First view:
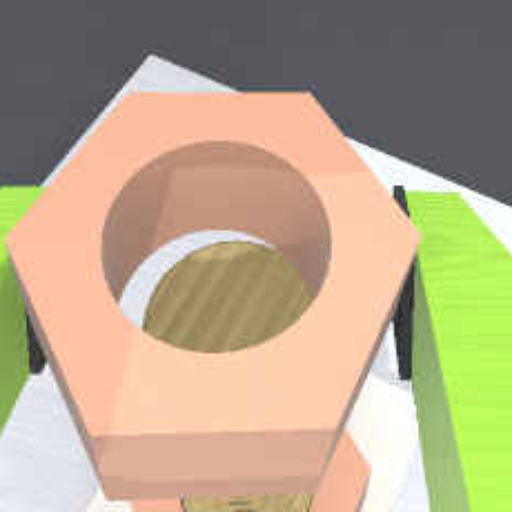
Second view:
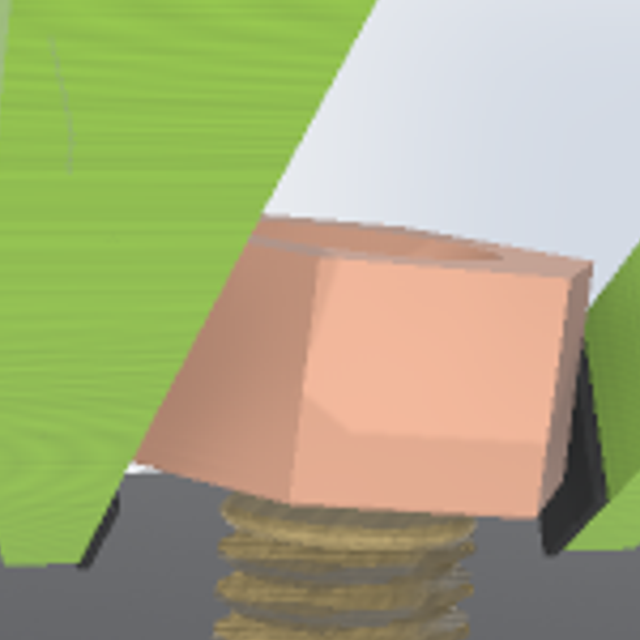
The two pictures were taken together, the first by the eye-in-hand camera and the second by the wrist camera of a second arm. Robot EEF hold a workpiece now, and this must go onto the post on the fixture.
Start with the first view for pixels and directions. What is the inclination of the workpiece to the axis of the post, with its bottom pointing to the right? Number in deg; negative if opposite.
-3.7
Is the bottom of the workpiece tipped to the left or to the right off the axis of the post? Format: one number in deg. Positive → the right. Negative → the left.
-3.7
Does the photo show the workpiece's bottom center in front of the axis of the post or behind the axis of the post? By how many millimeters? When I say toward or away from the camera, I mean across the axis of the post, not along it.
1.1 mm in front
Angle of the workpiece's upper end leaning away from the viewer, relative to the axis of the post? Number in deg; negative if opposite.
-0.8
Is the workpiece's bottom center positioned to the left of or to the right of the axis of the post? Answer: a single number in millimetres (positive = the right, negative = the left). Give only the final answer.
-2.1
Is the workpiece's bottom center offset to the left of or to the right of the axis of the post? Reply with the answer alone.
Left
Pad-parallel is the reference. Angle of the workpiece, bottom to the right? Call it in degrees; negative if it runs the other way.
-5.4
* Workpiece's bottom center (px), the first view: (215, 320)
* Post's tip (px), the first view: (232, 321)
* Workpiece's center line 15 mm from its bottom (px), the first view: (217, 261)
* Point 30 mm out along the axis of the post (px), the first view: (220, 192)
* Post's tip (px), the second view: (348, 504)
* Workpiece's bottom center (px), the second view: (335, 469)
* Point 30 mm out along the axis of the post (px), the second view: (369, 168)
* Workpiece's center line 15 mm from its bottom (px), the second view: (356, 302)
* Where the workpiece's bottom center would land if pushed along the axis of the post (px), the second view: (333, 507)
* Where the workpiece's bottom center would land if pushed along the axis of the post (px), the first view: (217, 332)
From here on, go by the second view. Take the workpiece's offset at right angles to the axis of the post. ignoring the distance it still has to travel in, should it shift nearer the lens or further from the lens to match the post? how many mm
further from the lens, 2.0 mm
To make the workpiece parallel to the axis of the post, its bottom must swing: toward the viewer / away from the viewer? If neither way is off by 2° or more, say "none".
none
